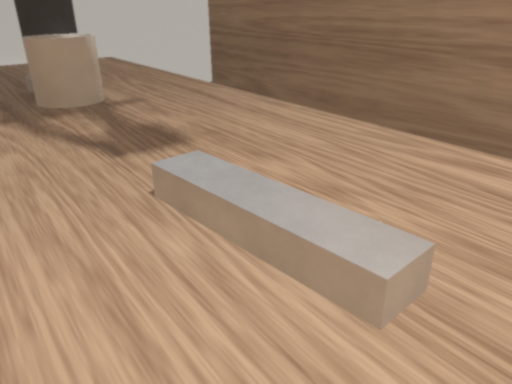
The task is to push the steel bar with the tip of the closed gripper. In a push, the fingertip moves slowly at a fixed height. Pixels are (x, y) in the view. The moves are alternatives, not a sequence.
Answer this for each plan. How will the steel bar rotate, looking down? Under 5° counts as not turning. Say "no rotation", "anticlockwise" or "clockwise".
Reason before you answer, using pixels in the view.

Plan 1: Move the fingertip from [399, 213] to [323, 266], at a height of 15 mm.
Center of mass: [263, 214]
Looking along the push, its line passes 55 mm left of the center of mass.
Pushing on the left turns it clockwise.
Answer: clockwise

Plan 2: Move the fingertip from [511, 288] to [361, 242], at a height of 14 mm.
Center of mass: [263, 214]
Looking along the push, its line passes 1 mm left of the center of mass.
That leaves almost no lever to turn it.
Answer: no rotation

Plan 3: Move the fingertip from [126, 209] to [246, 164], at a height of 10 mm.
Center of mass: [263, 214]
Looking along the push, its line passes 64 mm left of the center of mass.
Pushing on the left turns it clockwise.
Answer: clockwise
